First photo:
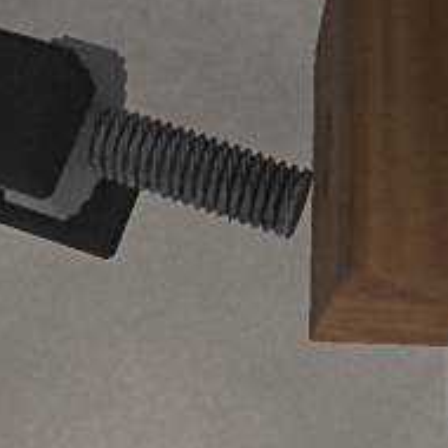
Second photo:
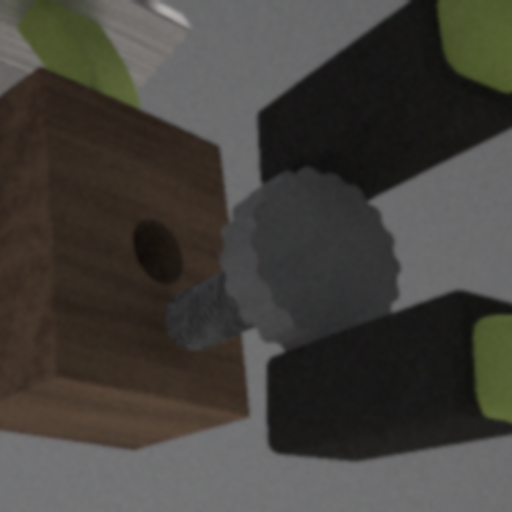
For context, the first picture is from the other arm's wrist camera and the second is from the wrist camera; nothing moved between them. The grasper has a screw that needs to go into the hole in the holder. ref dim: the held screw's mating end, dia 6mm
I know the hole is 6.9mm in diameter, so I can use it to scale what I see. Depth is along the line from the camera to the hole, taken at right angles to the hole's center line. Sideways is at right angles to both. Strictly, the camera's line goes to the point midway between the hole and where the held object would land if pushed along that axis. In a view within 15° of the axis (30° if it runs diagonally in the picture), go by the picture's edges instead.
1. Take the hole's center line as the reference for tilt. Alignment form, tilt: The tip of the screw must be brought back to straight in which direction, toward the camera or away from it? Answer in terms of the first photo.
The tip must be brought back 11° away from the camera.
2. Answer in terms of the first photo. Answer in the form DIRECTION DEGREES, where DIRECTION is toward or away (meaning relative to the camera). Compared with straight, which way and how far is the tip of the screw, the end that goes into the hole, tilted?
toward 11
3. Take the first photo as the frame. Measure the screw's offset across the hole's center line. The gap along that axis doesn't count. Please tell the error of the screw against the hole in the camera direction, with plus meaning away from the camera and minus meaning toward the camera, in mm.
+6.5 mm
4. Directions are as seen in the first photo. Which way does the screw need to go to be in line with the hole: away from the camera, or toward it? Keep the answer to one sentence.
It needs to go toward the camera.
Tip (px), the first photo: (300, 205)
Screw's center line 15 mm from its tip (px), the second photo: (276, 279)
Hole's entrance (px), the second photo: (158, 251)
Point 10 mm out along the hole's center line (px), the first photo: (186, 146)
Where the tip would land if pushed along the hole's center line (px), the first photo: (318, 206)
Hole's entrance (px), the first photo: (326, 151)
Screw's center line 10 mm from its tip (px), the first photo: (181, 165)
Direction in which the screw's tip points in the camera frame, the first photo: [0.93, 0.35, -0.09]
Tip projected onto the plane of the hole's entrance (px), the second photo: (180, 325)
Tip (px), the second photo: (191, 321)
